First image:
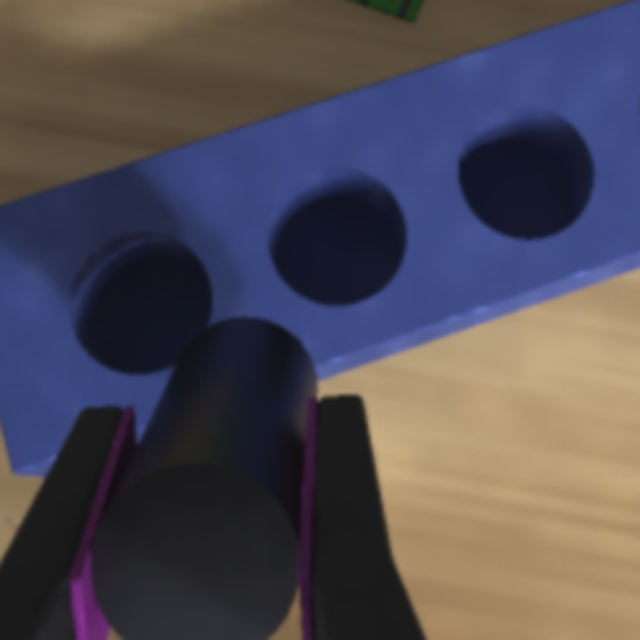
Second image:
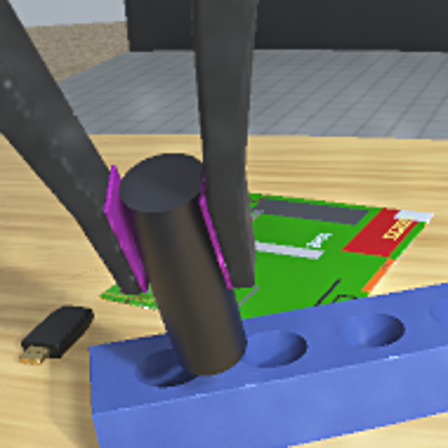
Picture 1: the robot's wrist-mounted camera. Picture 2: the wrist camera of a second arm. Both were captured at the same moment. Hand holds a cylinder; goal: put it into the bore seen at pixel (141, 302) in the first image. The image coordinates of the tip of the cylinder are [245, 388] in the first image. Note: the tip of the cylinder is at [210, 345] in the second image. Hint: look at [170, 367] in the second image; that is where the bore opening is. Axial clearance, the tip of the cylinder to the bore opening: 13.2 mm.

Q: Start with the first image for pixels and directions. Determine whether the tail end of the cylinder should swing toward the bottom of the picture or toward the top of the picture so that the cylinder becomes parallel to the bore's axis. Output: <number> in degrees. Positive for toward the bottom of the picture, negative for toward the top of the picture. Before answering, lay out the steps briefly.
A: Leading end at [245, 388]
30 mm back along its center line: [219, 482]
If it were straight, that would be at [224, 364]
The difference has a component of 116.4 px toward the bottom of the picture
At about 11.0 px/mm, that's 116.4 / 11.0 = 10.6 mm
Its tail end leans asin(10.6 / 30) = 21° that way, so its leading end points toward the top of the picture
=> -21
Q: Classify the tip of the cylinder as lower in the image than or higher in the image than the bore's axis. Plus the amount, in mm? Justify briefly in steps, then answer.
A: Leading end at [245, 388], bore at [141, 302]
Gap along the axis ≈ 13.2 mm
Pushed straight in, it lands at [252, 397]
Its miss has a component of 94.5 px toward the bottom of the picture
Scale that way ≈ 8.14 px/mm
Offset = 94.5 / 8.14 = 11.6 mm
=> 11.6 mm lower
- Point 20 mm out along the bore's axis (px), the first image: [116, 278]
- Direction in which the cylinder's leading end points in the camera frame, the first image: [-0.02, -0.04, 1.00]
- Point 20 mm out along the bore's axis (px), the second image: [157, 295]
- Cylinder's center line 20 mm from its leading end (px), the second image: [192, 286]
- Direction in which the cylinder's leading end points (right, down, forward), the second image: [0.02, 0.69, 0.72]
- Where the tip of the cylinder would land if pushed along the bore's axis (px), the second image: [218, 393]
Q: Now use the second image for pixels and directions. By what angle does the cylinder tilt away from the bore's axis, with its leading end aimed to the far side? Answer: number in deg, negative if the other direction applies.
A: 20
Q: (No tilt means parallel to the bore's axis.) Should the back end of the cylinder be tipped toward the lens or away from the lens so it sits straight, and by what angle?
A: Away from the lens, 20°
